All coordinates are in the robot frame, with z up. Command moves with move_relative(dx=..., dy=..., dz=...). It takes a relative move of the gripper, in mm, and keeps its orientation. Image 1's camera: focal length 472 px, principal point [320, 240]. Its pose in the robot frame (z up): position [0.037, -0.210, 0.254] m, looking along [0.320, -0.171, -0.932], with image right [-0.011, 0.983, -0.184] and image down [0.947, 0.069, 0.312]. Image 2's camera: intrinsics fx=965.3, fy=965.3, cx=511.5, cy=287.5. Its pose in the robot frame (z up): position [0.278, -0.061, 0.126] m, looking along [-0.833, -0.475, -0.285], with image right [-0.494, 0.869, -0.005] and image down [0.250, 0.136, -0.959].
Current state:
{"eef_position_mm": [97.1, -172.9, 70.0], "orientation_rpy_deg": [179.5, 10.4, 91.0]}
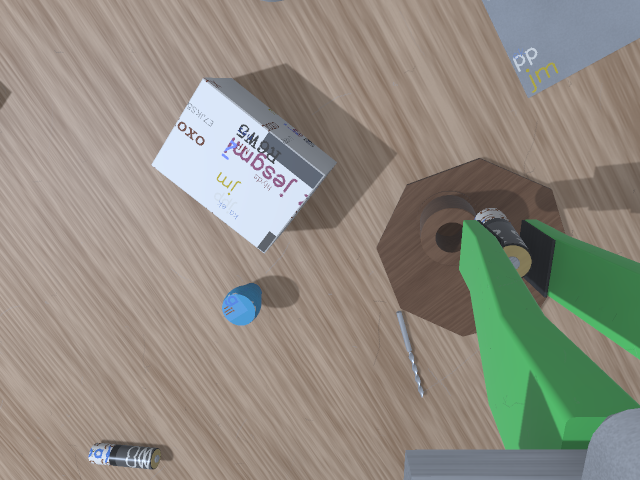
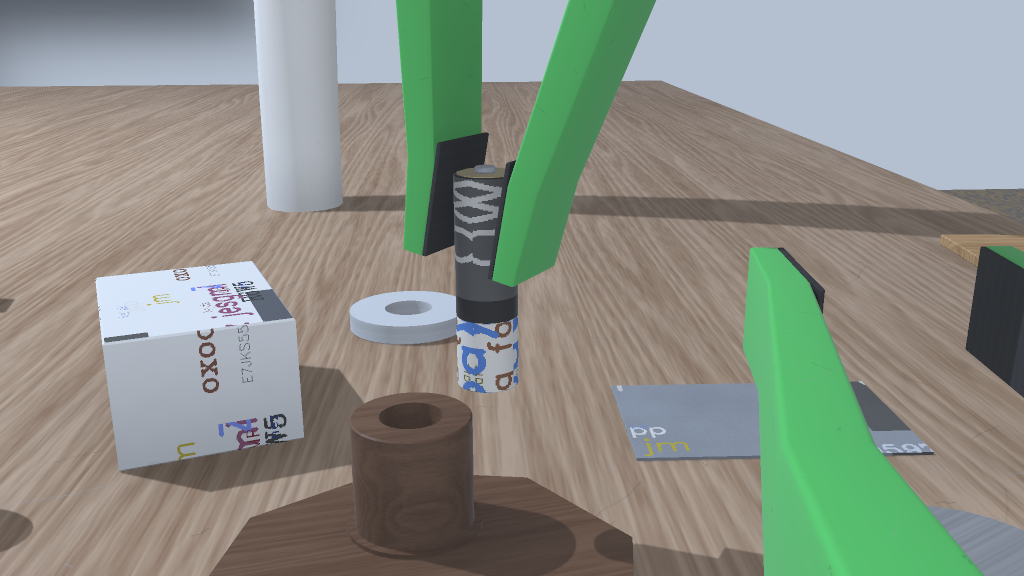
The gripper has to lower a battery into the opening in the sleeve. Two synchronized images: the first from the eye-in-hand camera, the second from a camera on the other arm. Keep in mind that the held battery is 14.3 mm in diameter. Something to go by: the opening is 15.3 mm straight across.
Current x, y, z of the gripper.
[97.1, -172.9, 70.0]

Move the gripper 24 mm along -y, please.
move_relative(dx=0.0, dy=-24.0, dz=0.0)

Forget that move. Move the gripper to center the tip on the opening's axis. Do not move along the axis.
move_relative(dx=10.5, dy=-15.1, dz=0.0)
